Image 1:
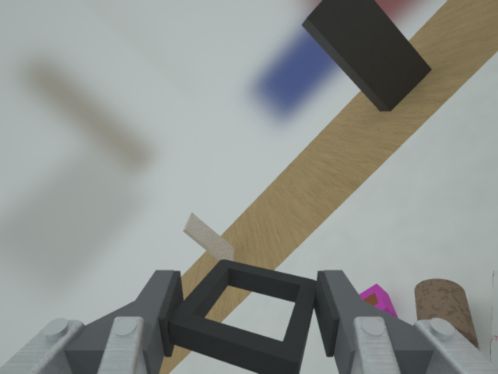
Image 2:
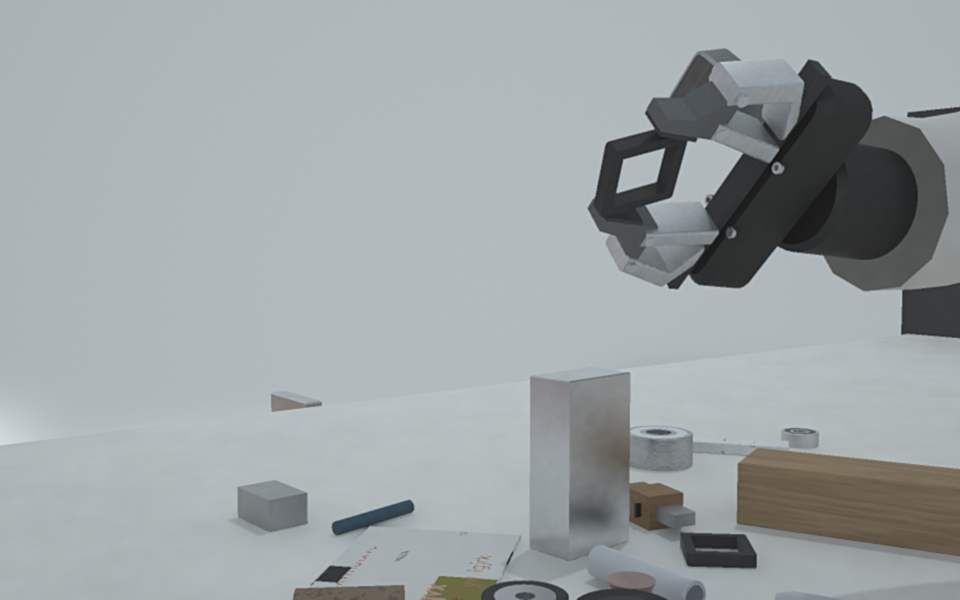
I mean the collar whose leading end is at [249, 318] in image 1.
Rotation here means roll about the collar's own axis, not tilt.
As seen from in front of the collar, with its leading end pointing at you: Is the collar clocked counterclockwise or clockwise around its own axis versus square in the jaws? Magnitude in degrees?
Counterclockwise, 19°

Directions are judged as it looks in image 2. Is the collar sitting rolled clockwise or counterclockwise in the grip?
Counterclockwise

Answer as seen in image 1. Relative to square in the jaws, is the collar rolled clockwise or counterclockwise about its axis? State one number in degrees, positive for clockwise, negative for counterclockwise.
19

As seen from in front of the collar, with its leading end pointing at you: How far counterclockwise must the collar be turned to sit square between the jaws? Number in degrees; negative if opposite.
-19
